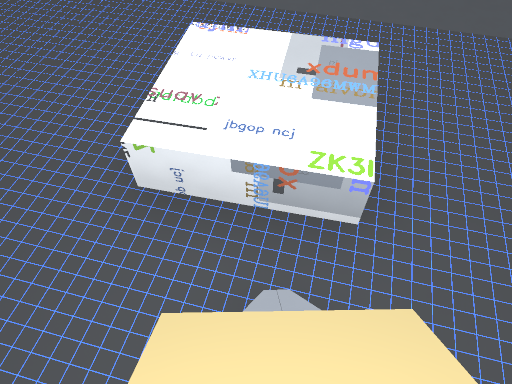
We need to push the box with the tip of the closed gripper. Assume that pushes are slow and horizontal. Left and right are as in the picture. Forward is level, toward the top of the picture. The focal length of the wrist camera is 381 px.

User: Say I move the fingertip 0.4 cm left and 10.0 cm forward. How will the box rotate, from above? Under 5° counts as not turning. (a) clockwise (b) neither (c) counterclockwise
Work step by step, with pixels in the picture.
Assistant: The push goes from [276, 306] to [265, 147].
In the picture, it goes mostly up.
The center of mass is at [264, 110]. Projected to the push's height, it's at [264, 122].
The push's line passes through the center of mass.
Pushing up, through the center of mass, slides it with almost no turn.
Answer: b

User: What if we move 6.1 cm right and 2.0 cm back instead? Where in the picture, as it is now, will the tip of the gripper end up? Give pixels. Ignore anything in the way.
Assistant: [421, 352]

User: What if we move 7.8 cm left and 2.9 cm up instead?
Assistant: [81, 279]

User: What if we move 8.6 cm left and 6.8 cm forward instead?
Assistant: [119, 188]
